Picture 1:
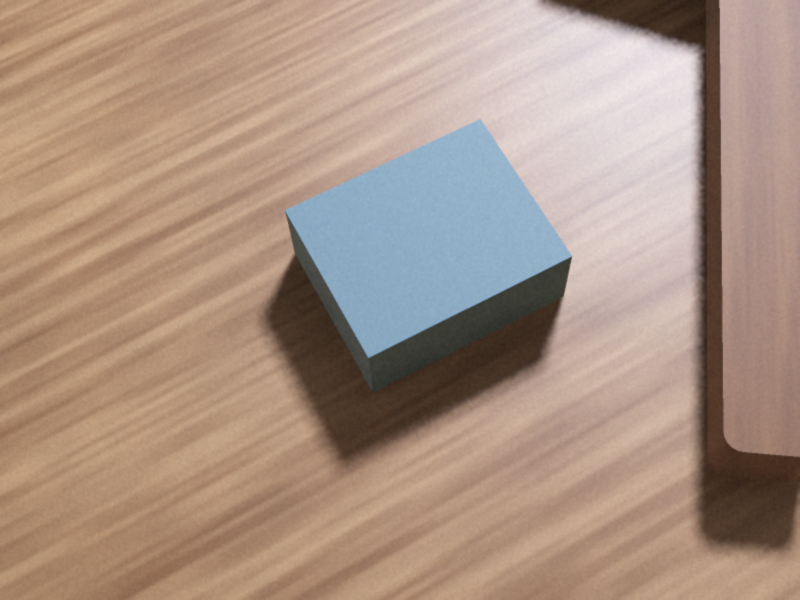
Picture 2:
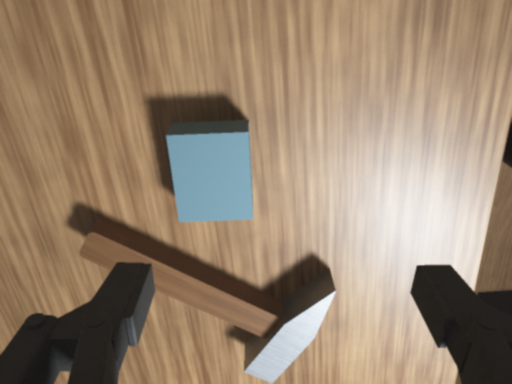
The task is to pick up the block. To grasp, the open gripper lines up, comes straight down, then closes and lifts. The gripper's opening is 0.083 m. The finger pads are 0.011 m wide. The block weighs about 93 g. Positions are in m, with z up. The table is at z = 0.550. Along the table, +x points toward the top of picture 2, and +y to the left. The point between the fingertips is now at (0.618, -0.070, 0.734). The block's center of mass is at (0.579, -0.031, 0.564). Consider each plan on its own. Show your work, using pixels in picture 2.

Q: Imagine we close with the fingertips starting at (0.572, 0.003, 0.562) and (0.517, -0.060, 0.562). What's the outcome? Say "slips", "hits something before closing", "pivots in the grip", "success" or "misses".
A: Open fingertips: (168, 179) and (253, 239)
Their height above the table: 0.012 m
Way in: clear.
The fingers overlap it by 0.015 m from their tips.
They meet a corner or a slope.
That's too steep for friction to hold.
Answer: slips

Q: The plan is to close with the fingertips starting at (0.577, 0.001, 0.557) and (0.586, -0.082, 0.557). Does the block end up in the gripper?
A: Open fingertips: (172, 170) and (282, 158)
Their height above the table: 0.007 m
Way in: clear.
The fingers overlap it by 0.021 m from their tips.
Width at the pads: 0.055 m
Once gripped, the pads press on it head-on.
Weight: about 93 g
Center of mass: (213, 171), 0.002 m horizontally from the middle of where it's gripped
The pads can hold that.
Answer: Yes.

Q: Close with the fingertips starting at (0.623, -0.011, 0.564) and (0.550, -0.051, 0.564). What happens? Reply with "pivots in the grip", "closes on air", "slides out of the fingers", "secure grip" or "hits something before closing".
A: Open fingertips: (181, 112) and (241, 205)
Their height above the table: 0.014 m
Way in: a finger hits the block at (248, 213).
Answer: hits something before closing

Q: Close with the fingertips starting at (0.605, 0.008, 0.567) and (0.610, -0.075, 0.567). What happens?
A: Open fingertips: (156, 138) and (275, 131)
Their height above the table: 0.017 m
Way in: clear.
The fingers overlap it by 0.011 m from their tips.
Width at the pads: 0.055 m
Once gripped, the pads press on it head-on.
Weight: about 93 g
Center of mass: (213, 171), 0.031 m horizontally from the middle of where it's gripped
The pads can hold that.
Answer: It's held firmly, and lifts cleanly.

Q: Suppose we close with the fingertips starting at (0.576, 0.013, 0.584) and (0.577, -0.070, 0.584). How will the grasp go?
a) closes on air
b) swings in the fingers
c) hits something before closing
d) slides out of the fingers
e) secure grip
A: Open fingertips: (148, 187) and (268, 185)
Their height above the table: 0.034 m
Way in: clear.
Between the pads: nothing. They close 0.006 m short of it.
Answer: a

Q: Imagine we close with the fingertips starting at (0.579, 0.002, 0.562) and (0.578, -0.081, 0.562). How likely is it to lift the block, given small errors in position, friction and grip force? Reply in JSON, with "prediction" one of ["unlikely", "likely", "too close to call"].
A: Open fingertips: (169, 169) and (281, 170)
Their height above the table: 0.012 m
Way in: clear.
The fingers overlap it by 0.016 m from their tips.
Width at the pads: 0.055 m
Once gripped, the pads press on it head-on.
Weight: about 93 g
Center of mass: (213, 171), 0.000 m horizontally from the middle of where it's gripped
The pads can hold that.
Answer: {"prediction": "likely"}

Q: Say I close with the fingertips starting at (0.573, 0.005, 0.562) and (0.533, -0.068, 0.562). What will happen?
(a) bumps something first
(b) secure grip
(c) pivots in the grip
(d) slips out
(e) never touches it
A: Open fingertips: (166, 177) and (263, 223)
Their height above the table: 0.012 m
Way in: clear.
The fingers overlap it by 0.016 m from their tips.
They meet a corner or a slope.
That's too steep for friction to hold.
Answer: d
